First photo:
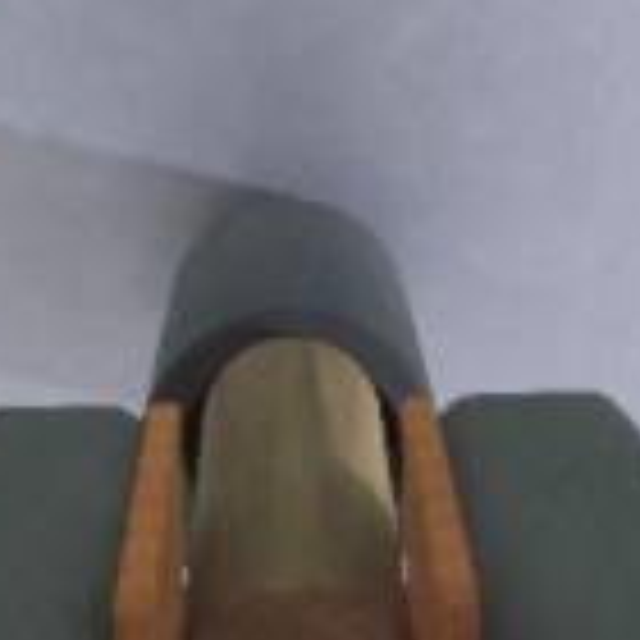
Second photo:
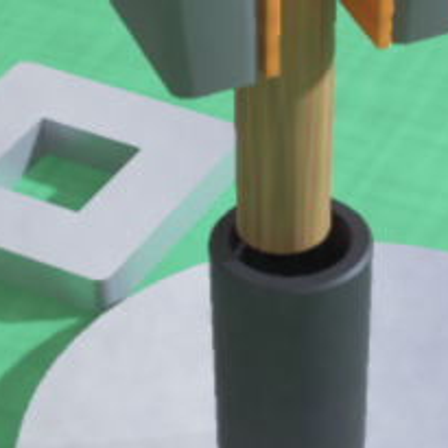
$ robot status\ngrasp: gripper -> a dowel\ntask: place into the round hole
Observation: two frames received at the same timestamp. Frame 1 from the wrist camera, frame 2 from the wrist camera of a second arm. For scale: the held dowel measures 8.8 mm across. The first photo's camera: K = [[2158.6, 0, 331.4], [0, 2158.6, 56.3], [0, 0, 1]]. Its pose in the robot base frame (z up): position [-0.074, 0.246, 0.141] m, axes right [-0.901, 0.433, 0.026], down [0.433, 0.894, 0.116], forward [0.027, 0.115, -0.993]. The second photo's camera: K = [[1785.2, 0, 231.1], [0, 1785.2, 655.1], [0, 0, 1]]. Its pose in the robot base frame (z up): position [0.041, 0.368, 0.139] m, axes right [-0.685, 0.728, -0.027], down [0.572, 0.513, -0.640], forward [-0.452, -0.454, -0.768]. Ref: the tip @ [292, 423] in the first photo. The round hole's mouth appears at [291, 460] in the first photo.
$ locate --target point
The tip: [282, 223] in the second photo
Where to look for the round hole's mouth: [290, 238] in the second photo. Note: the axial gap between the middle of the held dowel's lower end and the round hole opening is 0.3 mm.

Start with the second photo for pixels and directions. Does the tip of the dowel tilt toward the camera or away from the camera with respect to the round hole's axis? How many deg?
Away, 1°

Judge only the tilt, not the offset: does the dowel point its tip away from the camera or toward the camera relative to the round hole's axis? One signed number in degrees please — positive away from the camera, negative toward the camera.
1

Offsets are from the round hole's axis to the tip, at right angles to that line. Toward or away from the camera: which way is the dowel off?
Away from the camera

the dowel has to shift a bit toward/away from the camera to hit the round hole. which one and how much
toward, 1.9 mm

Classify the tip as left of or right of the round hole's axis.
Left

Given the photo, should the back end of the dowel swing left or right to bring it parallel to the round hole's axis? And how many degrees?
Left, 1°

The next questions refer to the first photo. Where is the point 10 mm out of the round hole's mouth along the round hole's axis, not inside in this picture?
[292, 526]

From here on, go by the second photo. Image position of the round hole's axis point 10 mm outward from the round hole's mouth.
[290, 146]

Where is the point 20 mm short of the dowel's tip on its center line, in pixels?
[284, 34]

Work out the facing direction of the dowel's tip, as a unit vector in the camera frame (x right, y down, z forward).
[0.02, 0.62, 0.78]

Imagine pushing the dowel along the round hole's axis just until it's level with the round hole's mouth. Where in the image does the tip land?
[282, 225]

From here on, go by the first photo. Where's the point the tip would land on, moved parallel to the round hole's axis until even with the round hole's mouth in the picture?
[292, 421]
